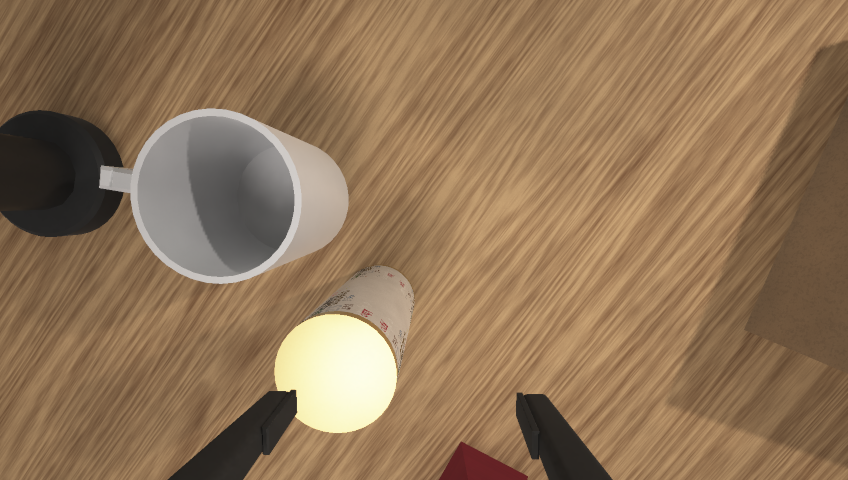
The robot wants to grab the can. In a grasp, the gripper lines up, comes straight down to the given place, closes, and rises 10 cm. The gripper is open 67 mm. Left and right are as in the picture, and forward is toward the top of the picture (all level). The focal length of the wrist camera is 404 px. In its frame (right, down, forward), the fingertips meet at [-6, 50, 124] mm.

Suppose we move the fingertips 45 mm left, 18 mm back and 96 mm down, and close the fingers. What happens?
A finger hits the can on the way in.
